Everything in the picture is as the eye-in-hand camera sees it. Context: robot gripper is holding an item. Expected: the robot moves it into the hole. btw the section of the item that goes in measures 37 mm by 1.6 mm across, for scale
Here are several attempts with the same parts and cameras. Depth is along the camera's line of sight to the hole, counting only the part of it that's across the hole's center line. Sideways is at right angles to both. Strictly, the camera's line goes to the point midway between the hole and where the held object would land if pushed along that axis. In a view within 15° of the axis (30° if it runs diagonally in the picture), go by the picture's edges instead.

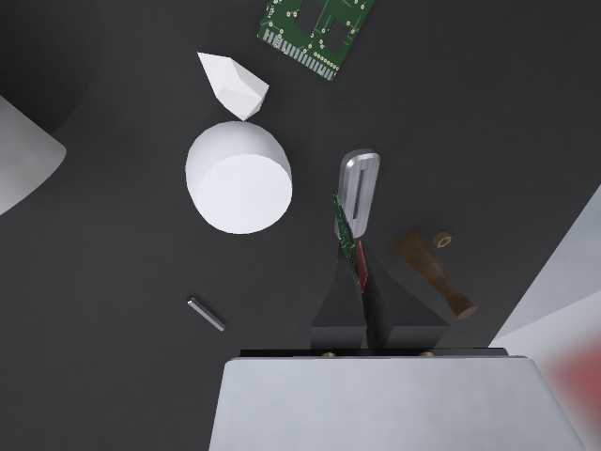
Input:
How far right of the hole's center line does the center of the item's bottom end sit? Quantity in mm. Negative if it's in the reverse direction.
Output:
-13
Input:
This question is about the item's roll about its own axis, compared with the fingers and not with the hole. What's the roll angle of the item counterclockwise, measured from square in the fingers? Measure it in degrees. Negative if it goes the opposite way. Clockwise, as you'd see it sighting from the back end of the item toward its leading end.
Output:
22.1
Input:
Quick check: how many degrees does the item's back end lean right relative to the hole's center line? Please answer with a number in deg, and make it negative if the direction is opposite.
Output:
-15.0
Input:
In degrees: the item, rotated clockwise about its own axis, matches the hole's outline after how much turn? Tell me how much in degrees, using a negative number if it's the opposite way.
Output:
22.1
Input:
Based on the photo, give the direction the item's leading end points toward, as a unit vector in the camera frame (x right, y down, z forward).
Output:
[0.00, -0.70, 0.72]

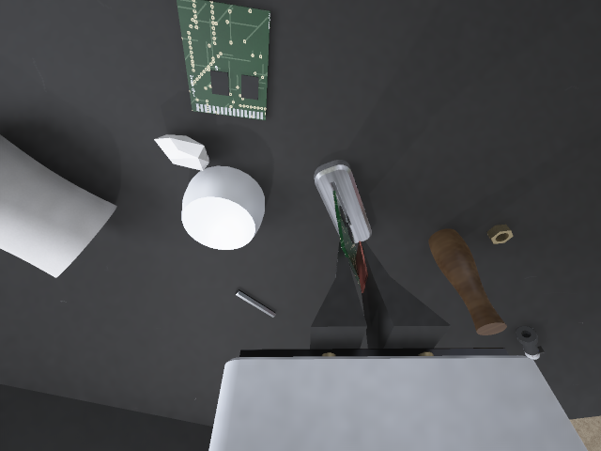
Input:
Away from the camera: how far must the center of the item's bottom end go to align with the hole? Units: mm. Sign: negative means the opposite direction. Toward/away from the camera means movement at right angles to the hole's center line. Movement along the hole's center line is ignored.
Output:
0
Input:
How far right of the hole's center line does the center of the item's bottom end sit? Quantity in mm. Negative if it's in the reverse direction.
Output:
0
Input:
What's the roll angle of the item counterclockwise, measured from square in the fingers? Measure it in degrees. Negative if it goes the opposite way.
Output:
22.4
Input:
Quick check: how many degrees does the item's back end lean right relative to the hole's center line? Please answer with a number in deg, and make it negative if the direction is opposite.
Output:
0.2
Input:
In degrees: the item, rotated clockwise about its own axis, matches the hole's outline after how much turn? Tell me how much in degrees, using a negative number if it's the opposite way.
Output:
0.0
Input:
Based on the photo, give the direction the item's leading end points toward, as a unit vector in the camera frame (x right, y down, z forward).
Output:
[0.00, -0.70, 0.72]

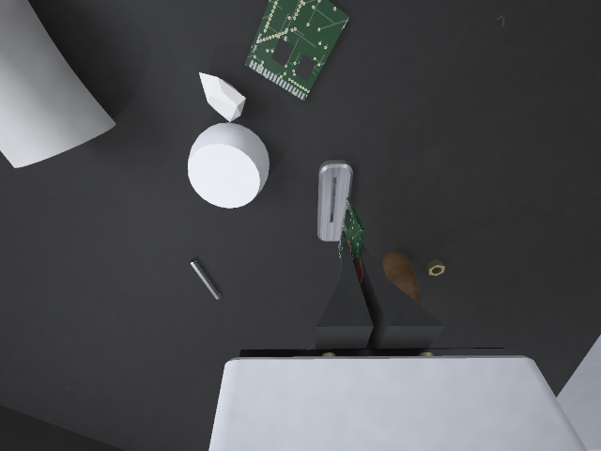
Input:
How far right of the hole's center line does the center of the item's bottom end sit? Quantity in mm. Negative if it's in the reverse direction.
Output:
4
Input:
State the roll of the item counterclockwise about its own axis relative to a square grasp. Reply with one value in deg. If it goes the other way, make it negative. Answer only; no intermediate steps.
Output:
-5.5
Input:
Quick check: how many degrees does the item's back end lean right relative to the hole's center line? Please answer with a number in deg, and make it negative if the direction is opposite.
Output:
2.6
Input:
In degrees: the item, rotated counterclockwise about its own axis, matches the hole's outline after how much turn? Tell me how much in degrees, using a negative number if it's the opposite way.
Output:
5.5
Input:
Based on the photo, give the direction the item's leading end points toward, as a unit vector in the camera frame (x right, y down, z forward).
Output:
[0.00, -0.46, 0.89]

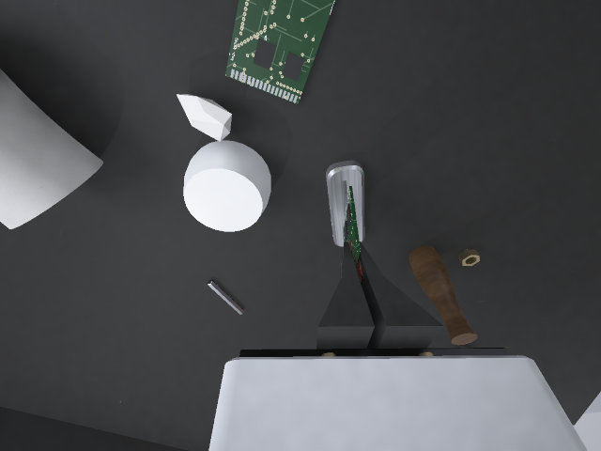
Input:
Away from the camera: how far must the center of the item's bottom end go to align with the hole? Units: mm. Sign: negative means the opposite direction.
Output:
6
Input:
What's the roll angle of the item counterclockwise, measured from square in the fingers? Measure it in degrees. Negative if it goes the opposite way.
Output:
0.4
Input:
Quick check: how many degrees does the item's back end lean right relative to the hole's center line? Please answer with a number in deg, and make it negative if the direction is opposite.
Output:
-6.2
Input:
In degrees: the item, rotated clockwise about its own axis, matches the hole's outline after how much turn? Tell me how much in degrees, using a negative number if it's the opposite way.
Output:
-8.2
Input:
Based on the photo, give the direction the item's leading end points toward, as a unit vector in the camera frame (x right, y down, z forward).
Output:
[0.04, -0.78, 0.63]
